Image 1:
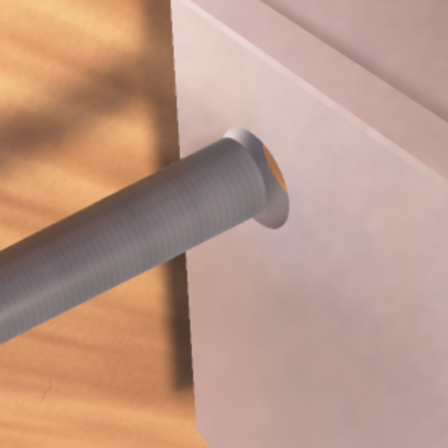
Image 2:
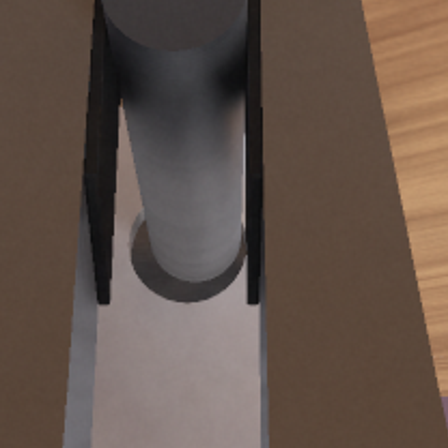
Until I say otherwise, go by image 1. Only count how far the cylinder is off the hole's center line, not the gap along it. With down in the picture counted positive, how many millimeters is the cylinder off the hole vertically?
-0.8 mm
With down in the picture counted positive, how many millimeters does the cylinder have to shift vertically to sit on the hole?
0.8 mm
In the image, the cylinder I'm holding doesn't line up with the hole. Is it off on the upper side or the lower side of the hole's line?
upper
